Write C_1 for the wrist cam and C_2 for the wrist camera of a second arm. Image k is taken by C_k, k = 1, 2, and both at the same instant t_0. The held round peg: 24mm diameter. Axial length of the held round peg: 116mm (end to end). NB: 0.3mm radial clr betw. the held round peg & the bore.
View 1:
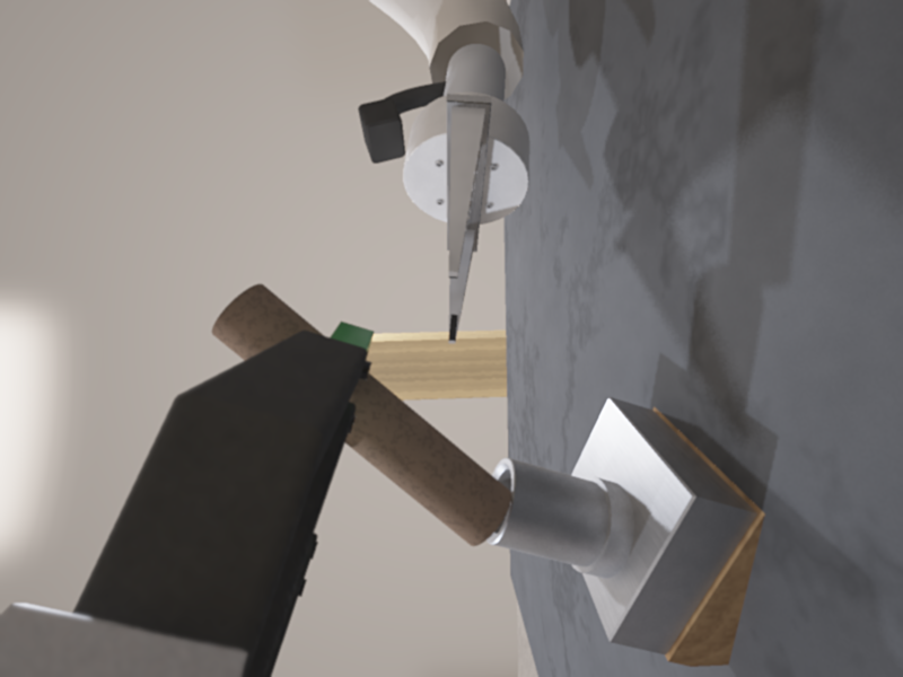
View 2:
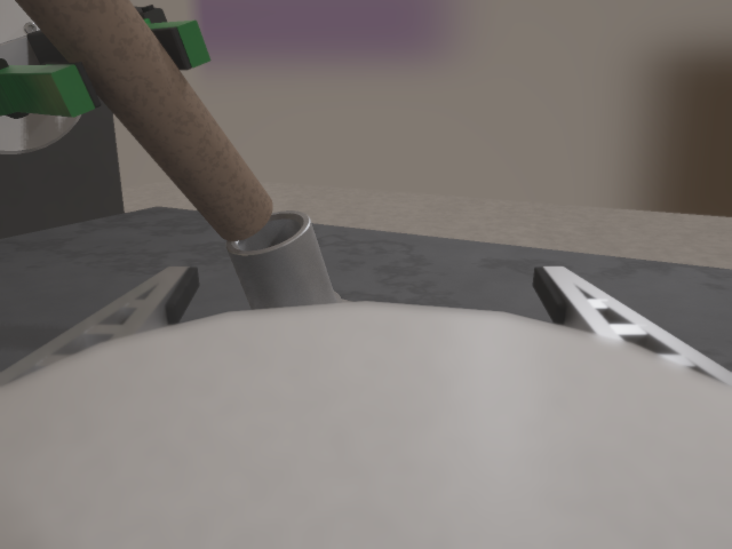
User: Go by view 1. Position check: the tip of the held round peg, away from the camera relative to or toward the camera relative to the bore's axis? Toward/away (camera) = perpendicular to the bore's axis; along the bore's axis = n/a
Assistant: Toward
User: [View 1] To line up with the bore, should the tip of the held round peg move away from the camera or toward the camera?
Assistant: Away
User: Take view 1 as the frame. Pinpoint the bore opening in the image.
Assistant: (497, 499)
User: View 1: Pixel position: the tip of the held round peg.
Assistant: (489, 516)
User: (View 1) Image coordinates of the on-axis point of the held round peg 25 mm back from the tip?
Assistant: (437, 473)
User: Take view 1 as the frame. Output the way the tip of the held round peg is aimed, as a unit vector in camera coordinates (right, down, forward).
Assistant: [0.76, 0.65, 0.07]
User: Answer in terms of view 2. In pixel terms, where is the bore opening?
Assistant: (267, 231)
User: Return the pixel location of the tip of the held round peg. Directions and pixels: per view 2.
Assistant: (244, 215)
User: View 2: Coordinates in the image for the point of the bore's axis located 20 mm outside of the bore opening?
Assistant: (249, 182)
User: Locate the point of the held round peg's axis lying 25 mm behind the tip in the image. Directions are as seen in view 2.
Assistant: (209, 171)
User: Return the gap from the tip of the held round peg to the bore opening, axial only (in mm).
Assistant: 4.9
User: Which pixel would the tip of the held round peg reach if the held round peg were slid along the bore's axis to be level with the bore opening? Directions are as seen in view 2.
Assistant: (248, 227)
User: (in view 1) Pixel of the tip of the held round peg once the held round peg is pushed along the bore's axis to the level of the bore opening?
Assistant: (502, 519)
